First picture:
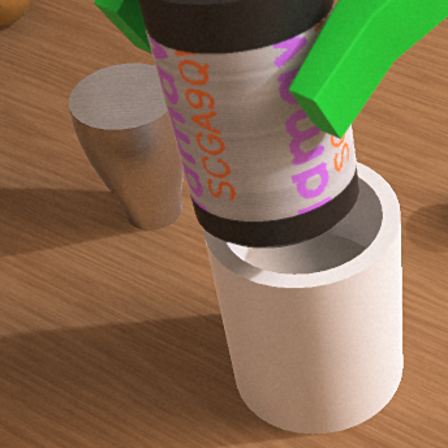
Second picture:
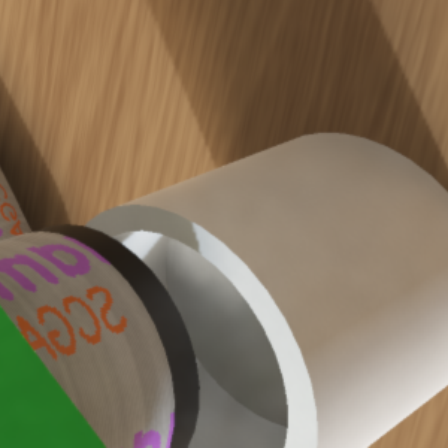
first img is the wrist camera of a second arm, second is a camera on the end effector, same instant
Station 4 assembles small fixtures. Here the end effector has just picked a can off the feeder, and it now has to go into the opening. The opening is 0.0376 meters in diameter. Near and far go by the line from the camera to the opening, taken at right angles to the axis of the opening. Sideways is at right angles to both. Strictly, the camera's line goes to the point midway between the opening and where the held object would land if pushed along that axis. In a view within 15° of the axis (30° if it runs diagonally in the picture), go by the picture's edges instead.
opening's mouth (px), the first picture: [301, 216]
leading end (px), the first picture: [278, 203]
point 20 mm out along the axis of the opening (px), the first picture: [294, 147]
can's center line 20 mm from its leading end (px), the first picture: [262, 123]
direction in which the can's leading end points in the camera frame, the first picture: [0.09, 0.72, 0.69]
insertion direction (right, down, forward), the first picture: [0.02, 0.63, 0.78]
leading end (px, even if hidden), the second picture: [97, 344]
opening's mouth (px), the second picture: [172, 356]
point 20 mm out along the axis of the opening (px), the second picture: [83, 404]
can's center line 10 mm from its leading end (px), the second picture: [57, 362]
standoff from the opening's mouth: 9.2 mm
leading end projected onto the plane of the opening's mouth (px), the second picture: [136, 325]
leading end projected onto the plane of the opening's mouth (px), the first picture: [282, 234]

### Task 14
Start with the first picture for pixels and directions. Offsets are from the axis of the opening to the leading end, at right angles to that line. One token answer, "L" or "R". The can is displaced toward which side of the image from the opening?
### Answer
L

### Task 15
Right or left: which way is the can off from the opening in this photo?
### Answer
It's off to the left.

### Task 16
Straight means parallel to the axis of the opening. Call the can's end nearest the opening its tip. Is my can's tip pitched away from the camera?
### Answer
No.

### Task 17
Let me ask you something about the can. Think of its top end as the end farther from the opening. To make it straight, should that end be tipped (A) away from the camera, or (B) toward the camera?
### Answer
B

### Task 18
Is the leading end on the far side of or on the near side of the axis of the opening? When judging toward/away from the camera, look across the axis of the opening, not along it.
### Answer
near side

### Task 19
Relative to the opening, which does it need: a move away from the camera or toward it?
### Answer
away

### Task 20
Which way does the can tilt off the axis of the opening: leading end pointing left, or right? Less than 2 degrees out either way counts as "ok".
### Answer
right

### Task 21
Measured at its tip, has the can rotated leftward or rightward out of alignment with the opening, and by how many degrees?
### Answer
Rightward, 3°
